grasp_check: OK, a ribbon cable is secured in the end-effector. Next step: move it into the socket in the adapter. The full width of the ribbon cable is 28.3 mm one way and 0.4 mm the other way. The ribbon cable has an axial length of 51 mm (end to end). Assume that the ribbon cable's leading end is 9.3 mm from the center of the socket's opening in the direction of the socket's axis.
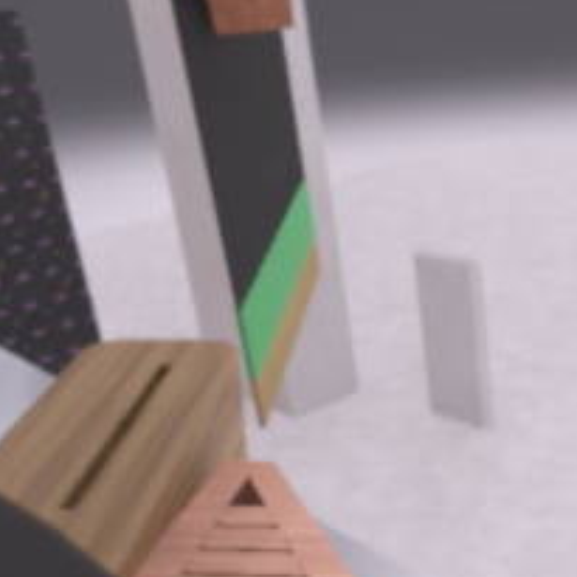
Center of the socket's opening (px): (122, 425)
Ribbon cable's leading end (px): (294, 337)
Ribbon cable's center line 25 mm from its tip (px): (242, 47)
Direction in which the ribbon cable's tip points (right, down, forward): [0.04, 0.85, 0.53]
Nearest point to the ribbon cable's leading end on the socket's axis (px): (108, 331)
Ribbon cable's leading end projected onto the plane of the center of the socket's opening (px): (300, 431)
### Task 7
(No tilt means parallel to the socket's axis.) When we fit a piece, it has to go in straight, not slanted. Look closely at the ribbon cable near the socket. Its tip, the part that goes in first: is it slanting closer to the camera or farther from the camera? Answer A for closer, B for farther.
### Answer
B
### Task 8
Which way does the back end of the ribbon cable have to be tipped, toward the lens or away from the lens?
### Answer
Away from the lens
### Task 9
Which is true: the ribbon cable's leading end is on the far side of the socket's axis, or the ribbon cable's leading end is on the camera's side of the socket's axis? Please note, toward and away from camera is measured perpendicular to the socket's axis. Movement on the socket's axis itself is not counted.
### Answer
Camera's side
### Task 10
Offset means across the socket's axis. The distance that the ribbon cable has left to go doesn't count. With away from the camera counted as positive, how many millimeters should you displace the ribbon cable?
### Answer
5.3 mm
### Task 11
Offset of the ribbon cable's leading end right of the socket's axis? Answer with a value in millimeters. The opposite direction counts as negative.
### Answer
15.6
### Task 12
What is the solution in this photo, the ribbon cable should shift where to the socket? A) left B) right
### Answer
A
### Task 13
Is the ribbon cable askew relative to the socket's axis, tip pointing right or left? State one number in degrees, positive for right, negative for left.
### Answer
6
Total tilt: 9°
